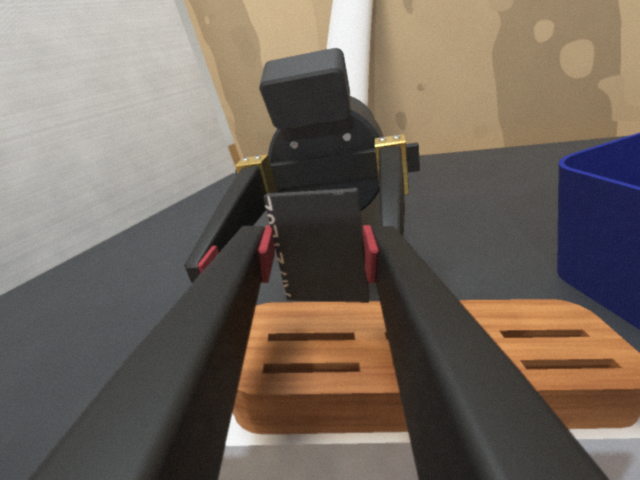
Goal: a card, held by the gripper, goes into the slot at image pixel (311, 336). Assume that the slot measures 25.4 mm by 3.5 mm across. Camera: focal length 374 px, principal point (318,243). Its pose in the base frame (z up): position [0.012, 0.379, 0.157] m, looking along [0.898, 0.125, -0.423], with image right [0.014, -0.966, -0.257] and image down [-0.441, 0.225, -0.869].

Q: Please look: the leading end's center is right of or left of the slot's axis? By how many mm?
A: 5 mm right
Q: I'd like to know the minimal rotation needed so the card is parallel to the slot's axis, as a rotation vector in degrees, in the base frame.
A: [9, 0, 0]
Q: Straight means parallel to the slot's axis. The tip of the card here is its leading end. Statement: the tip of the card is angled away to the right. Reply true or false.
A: true
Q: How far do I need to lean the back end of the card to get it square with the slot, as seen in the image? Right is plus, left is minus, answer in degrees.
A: 9°
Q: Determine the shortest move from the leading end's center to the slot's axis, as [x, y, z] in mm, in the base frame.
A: [-2.0, 4.4, 1.2]
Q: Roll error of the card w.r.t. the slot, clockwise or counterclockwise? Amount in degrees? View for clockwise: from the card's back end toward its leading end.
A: 17° clockwise
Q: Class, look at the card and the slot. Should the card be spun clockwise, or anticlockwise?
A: anticlockwise
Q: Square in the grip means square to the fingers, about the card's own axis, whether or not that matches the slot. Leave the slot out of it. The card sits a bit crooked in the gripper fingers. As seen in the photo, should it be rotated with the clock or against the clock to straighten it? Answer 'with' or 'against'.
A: against
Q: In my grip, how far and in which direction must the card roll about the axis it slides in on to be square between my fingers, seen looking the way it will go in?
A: 16° counterclockwise
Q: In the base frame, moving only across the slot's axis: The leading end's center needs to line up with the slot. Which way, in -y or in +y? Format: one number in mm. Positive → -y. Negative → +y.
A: -4
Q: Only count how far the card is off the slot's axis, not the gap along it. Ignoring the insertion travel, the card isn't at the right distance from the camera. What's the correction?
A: Bring it closer to the camera.
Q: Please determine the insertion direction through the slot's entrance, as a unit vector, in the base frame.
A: [-0.01, 0.26, -0.97]
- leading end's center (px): (327,299)
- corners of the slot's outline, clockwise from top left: (268,333), (354,332), (355,340), (267,341)
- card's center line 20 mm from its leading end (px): (316,236)
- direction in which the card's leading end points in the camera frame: [0.15, 0.89, 0.42]
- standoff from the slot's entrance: 12 mm
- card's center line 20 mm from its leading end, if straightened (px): (328,235)
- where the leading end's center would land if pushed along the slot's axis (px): (327,332)
